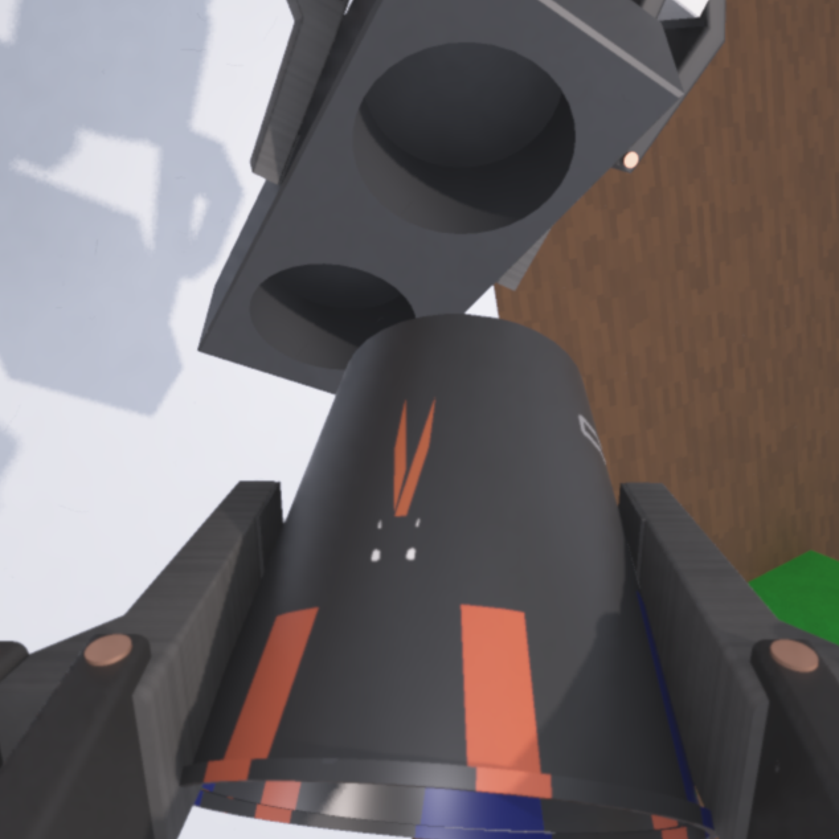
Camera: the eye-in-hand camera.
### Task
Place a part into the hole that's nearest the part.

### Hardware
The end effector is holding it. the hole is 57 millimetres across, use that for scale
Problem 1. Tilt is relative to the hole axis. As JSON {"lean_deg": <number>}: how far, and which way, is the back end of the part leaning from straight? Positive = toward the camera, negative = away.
{"lean_deg": 4}
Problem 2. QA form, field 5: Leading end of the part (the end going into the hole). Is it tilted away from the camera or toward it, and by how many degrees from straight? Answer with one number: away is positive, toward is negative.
4°
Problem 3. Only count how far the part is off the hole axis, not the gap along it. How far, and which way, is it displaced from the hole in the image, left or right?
0.7 mm left
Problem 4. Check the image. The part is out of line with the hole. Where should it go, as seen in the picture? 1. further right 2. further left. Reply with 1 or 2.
1
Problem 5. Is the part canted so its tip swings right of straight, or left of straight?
Right
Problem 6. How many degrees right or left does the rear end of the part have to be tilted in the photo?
3° right.
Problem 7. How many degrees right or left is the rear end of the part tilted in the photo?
3° left.
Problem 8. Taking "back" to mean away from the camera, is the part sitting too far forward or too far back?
too far back
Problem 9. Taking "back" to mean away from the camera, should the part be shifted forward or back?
forward
